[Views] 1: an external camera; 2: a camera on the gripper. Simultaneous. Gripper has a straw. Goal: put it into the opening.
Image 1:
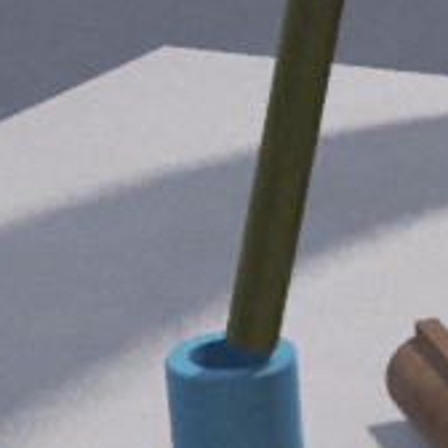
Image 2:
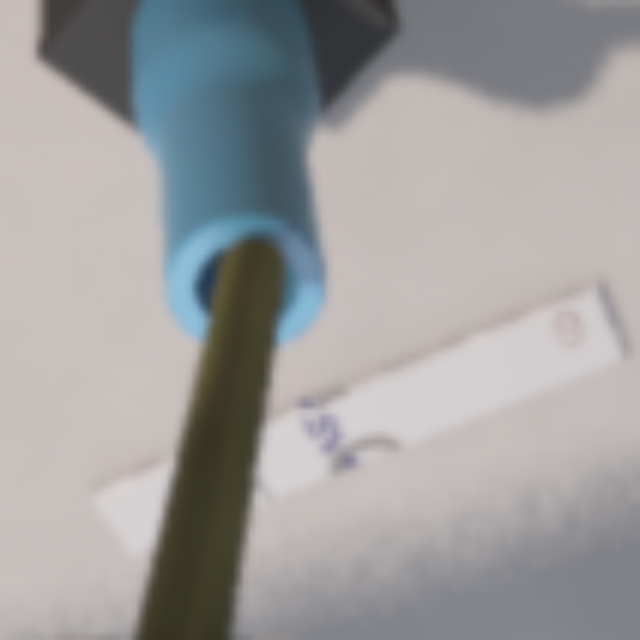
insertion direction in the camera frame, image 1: [0.05, 0.93, 0.36]
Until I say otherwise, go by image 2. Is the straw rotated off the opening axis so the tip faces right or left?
right
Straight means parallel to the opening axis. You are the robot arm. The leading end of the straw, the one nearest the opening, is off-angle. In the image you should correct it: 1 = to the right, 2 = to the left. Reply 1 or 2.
2
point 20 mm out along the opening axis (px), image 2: (257, 389)
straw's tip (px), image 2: (254, 268)
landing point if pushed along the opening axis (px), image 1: (252, 361)
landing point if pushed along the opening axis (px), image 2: (252, 253)
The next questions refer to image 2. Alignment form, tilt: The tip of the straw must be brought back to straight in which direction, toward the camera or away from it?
The tip must be brought back 12° toward the camera.
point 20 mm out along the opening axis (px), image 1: (219, 224)
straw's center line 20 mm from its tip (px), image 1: (275, 212)
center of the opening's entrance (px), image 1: (230, 353)
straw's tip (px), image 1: (251, 341)
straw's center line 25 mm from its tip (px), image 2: (237, 356)
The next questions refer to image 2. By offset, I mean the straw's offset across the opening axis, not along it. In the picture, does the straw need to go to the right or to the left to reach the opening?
It needs to go to the left.
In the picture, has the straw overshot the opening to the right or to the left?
It has overshot to the right.
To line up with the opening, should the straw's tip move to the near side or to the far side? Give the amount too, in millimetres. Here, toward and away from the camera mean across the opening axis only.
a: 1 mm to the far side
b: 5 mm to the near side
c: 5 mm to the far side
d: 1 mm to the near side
c
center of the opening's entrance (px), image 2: (246, 287)
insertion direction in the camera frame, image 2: [-0.12, -0.69, 0.71]
